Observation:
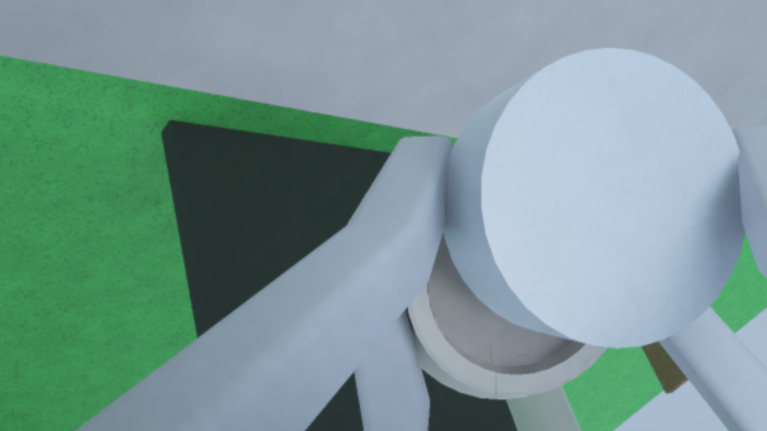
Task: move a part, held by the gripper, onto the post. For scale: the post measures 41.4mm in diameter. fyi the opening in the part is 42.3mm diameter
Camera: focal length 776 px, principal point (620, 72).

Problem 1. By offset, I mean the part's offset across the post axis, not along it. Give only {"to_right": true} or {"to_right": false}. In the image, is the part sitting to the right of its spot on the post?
{"to_right": true}
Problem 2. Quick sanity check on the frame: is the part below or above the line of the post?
Above
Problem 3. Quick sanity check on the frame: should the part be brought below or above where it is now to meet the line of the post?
Below
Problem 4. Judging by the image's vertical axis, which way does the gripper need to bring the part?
Down
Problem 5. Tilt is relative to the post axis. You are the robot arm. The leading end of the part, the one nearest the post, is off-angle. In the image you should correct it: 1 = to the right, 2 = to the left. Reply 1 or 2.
1
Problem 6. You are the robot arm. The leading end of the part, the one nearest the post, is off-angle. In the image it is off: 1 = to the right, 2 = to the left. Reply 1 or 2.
2
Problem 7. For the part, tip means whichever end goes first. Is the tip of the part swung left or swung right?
It's swung left.
